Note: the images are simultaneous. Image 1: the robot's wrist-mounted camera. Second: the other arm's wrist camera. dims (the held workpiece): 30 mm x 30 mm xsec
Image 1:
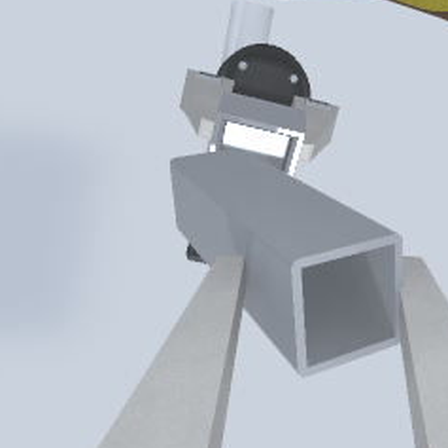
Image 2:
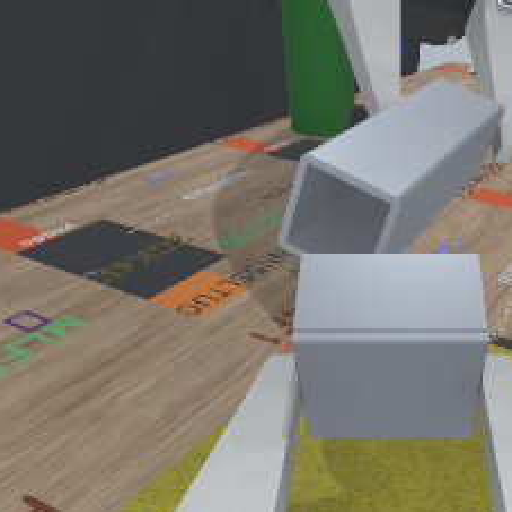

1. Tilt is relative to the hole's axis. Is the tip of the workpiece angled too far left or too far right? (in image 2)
Too far left
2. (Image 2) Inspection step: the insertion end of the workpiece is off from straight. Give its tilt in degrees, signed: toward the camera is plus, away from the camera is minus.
21.8°
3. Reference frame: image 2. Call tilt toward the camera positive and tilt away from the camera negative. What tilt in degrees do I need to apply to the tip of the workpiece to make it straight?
-21.8°
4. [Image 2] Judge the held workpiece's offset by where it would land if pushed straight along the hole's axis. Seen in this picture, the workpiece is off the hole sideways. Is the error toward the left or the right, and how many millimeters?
Toward the left, 14.4 mm
